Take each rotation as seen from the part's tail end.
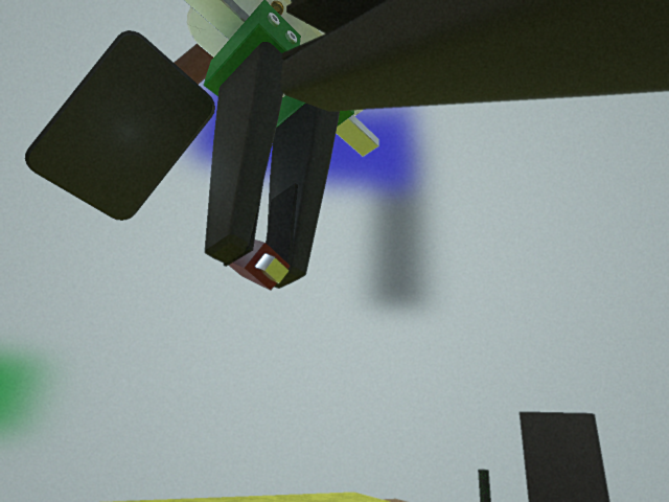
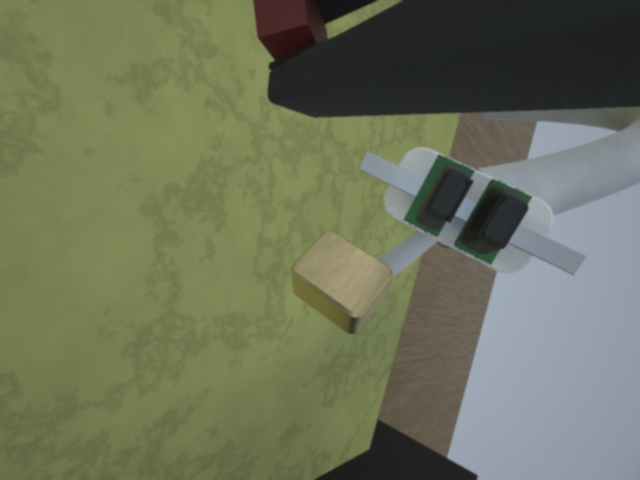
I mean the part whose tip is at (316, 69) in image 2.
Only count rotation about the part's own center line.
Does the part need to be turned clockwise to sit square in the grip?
Yes
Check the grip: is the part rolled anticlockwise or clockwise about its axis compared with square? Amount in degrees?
Anticlockwise, 13°
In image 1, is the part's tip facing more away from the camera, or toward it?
Toward
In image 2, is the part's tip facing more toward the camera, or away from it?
Away
